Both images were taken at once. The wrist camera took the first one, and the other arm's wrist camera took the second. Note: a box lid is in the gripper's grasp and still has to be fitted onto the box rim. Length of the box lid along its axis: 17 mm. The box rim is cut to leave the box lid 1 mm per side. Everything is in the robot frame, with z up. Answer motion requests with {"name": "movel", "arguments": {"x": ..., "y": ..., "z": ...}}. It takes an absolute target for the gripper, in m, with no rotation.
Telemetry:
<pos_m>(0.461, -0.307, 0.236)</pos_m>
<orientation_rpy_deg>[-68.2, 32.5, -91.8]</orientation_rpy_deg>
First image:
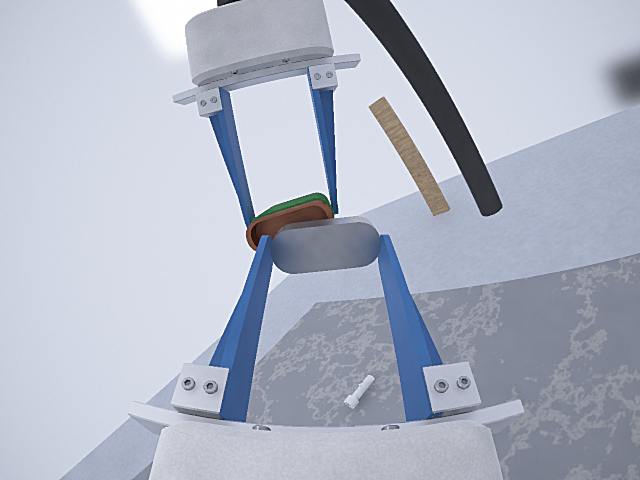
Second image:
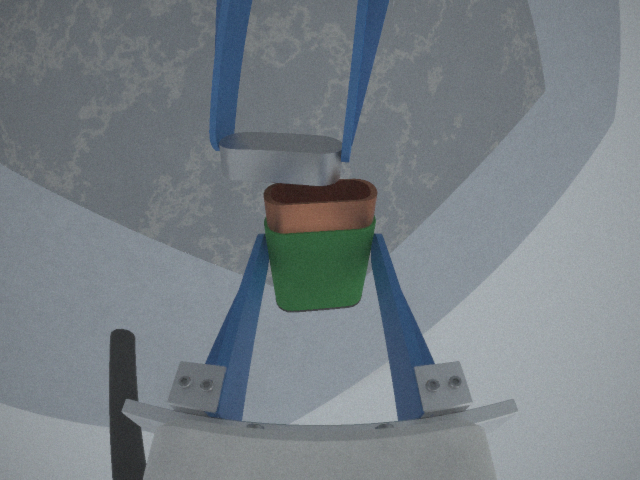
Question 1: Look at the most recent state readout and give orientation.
[-68.2, 32.5, -91.8]
